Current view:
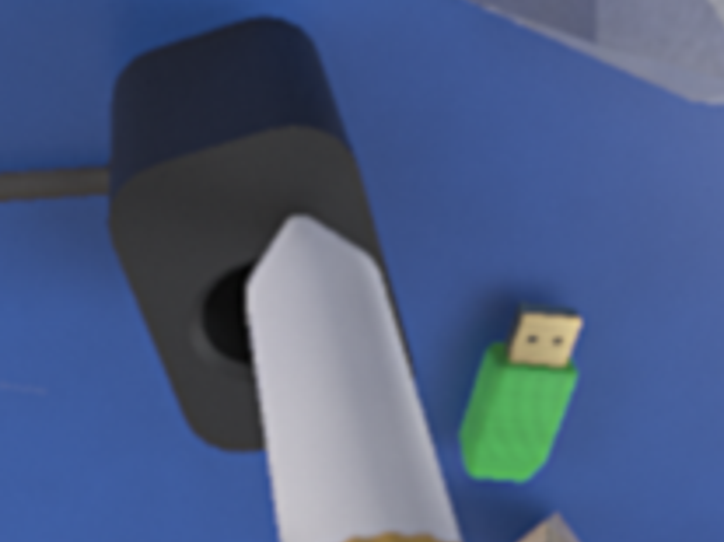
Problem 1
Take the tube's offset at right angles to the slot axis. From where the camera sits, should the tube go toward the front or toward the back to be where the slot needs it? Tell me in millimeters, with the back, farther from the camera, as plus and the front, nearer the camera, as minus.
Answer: +16 mm
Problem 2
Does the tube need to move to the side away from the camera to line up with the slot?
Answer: Yes
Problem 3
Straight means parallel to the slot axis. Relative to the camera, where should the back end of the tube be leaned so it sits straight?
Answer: Toward the camera
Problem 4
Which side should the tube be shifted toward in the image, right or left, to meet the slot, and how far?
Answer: Left, 8 mm
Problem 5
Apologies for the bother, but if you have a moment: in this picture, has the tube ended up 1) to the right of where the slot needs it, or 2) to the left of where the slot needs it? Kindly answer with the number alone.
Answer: 1
